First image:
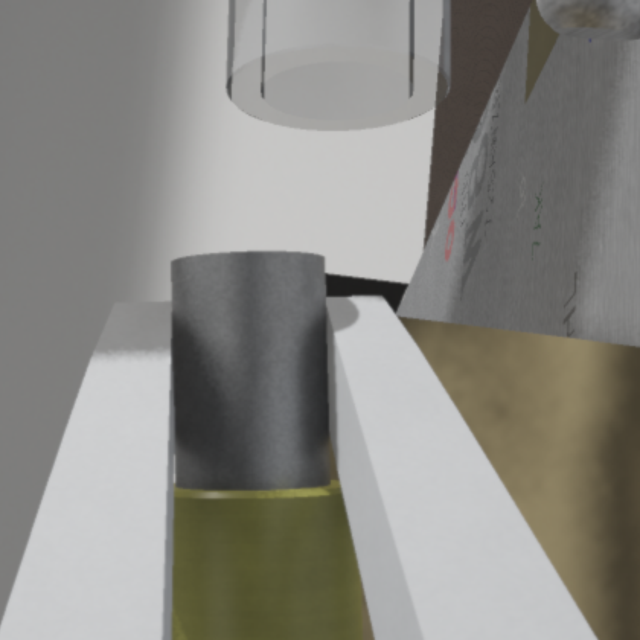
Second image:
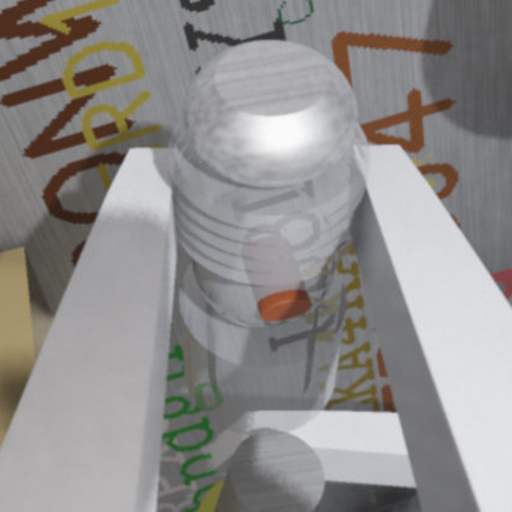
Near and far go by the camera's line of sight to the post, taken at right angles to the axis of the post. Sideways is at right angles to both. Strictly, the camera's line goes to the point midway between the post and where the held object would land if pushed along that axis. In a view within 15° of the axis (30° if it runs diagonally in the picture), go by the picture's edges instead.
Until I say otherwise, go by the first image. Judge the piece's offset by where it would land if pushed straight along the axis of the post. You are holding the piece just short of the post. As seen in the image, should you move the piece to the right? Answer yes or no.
No

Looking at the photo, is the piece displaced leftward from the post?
No

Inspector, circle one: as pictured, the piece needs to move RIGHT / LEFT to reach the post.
Left

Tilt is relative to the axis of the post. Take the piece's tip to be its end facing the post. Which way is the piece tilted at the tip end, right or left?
Left

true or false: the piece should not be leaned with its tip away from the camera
false

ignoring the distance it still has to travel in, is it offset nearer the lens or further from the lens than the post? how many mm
further from the lens, 5 mm
